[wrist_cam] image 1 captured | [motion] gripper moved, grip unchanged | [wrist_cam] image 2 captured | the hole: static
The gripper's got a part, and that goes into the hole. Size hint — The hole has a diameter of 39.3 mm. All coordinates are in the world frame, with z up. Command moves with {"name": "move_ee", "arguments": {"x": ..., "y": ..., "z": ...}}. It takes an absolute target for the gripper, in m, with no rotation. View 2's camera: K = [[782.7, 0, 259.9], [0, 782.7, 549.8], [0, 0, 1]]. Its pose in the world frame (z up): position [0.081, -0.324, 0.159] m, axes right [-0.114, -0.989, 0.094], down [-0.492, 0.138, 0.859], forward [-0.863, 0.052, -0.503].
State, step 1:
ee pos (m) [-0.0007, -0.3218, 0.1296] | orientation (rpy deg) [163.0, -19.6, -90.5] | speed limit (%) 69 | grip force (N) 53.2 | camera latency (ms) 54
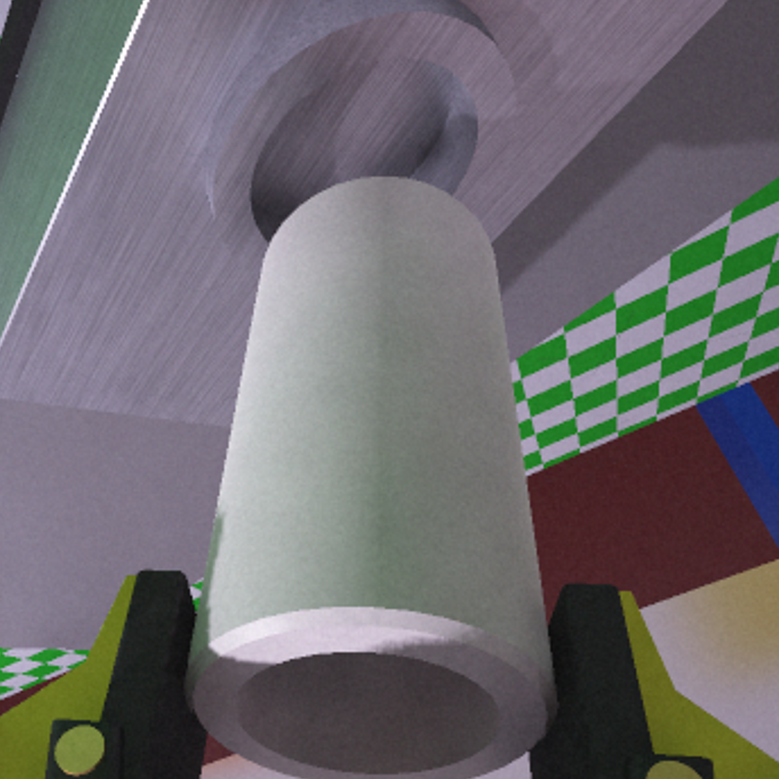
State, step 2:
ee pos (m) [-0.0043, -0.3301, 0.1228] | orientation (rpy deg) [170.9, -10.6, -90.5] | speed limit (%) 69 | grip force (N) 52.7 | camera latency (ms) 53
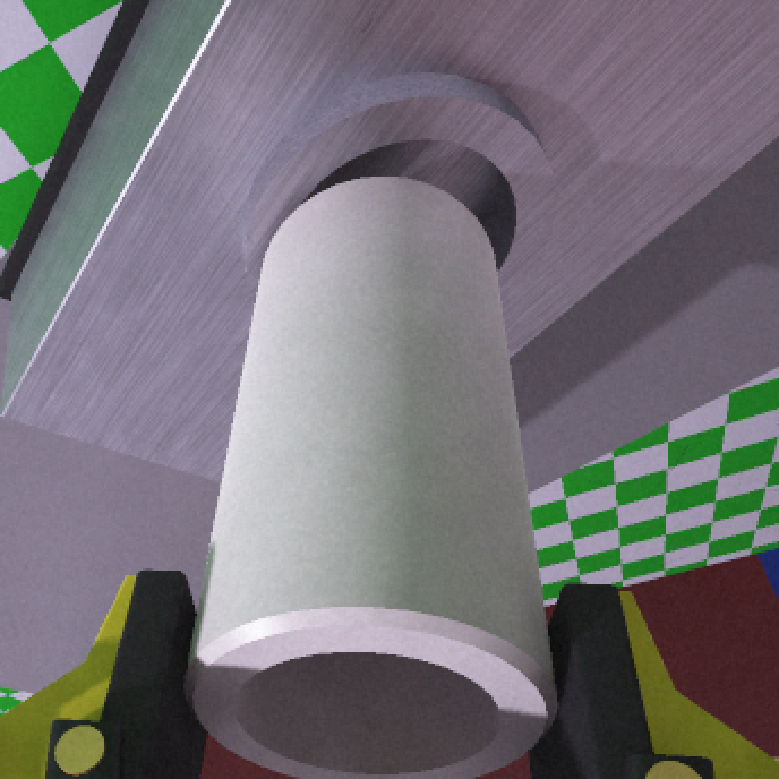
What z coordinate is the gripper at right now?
0.1228 m

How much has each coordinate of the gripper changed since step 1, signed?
[-0.0036, -0.0083, -0.0068]

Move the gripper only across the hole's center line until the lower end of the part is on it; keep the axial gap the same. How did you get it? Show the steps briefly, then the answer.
Now at [-0.0043, -0.3301, 0.1228]
Move by [0.0026, -0.0047, 0.0000]
x: -0.0043 + 0.0026 = -0.0017
y: -0.3301 - 0.0047 = -0.3348
z: 0.1228 + 0.0000 = 0.1228
Answer: {"name": "move_ee", "arguments": {"x": -0.0017, "y": -0.3348, "z": 0.1228}}
